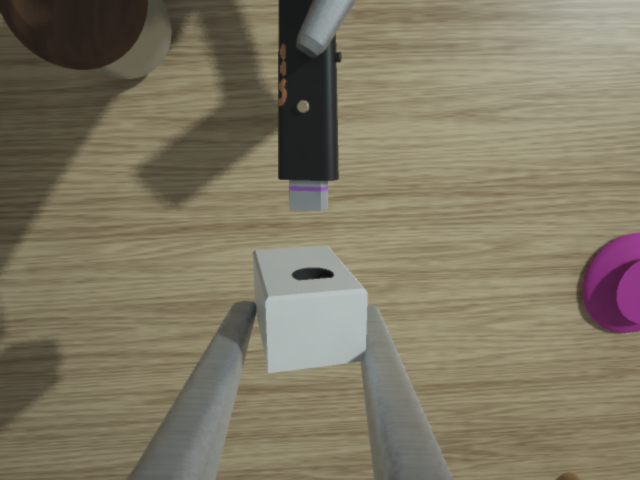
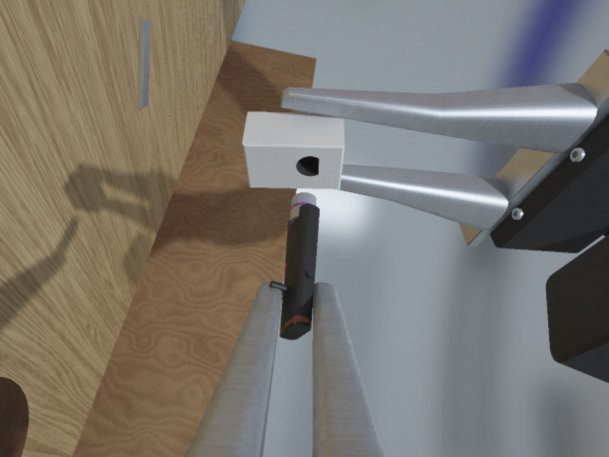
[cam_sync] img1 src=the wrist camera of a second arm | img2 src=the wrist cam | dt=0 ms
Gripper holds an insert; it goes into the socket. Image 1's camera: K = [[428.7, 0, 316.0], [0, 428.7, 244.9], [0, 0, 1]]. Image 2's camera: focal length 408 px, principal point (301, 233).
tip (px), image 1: (308, 209)
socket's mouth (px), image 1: (312, 274)
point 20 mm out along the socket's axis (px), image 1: (312, 182)
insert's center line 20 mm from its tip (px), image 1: (307, 109)
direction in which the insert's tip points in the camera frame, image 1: [0.00, 0.97, 0.26]
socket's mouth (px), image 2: (310, 166)
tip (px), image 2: (304, 200)
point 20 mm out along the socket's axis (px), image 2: (308, 214)
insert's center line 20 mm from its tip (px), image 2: (300, 254)
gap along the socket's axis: 14.2 mm
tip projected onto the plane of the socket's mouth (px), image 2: (306, 167)
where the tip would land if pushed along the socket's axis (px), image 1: (309, 272)
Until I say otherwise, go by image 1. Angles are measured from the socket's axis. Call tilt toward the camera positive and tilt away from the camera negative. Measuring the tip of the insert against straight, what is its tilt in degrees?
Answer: +2°
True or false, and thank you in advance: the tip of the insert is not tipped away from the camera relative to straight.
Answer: True
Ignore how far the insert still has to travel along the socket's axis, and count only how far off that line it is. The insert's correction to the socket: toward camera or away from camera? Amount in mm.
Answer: Toward camera, 1.2 mm.
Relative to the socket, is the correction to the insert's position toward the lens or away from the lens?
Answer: Toward the lens
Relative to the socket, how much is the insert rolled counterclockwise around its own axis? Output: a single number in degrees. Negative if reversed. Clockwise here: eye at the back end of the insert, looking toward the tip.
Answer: -28
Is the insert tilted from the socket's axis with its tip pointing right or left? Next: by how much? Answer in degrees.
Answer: 0°
